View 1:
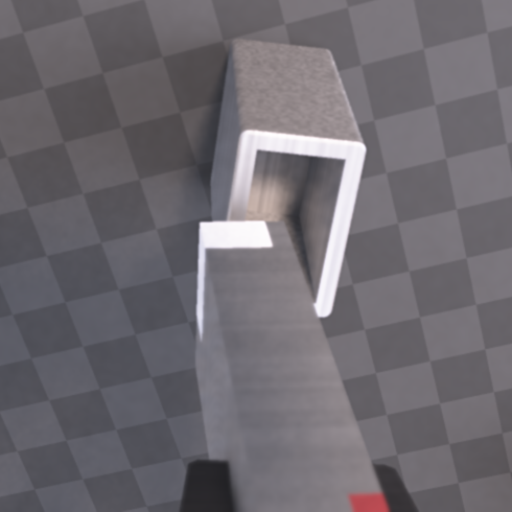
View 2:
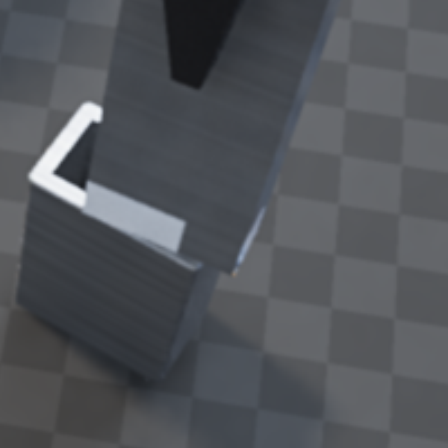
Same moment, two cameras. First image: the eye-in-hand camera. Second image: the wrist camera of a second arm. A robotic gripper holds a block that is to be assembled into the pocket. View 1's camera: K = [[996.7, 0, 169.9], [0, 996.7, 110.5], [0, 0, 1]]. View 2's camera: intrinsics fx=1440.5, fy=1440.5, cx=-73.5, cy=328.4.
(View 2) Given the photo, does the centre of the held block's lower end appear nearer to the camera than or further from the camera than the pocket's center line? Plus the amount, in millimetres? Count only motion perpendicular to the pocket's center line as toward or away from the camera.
Nearer, 10 mm

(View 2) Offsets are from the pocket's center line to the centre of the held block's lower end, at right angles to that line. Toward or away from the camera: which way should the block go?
Away from the camera

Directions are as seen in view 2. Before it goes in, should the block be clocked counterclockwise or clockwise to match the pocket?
clockwise

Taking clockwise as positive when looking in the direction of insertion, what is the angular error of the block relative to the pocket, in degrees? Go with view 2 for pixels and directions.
-5°

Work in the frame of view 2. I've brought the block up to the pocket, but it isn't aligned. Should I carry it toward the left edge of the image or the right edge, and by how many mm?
The left edge, 7 mm

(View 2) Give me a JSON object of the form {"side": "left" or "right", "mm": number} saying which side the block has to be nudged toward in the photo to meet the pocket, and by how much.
{"side": "left", "mm": 7}

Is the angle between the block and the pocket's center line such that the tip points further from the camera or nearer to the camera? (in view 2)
Nearer

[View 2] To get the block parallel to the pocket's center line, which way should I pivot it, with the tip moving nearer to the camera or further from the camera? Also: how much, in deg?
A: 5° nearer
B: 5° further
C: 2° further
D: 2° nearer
B
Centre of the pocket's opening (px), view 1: [287, 229]
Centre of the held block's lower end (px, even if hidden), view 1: [237, 292]
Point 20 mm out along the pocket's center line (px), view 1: [299, 298]
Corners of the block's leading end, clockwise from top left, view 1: [202, 223], [280, 222], [271, 357], [197, 359]
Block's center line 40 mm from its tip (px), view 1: [279, 466]
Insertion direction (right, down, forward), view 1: [0.02, -0.40, 0.91]
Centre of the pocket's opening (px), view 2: [139, 182]
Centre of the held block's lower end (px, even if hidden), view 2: [172, 217]
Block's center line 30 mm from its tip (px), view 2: [205, 92]
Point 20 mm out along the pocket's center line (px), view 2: [157, 112]
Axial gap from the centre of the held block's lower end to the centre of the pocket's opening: 6 mm
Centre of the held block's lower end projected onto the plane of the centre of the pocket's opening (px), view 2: [166, 237]
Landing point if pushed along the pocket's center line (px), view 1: [236, 271]

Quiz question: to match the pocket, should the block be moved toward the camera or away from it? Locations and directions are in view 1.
Toward it

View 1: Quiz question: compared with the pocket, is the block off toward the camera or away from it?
Away from it

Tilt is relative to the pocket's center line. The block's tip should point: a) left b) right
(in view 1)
b

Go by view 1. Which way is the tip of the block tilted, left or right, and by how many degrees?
Left, 5 degrees
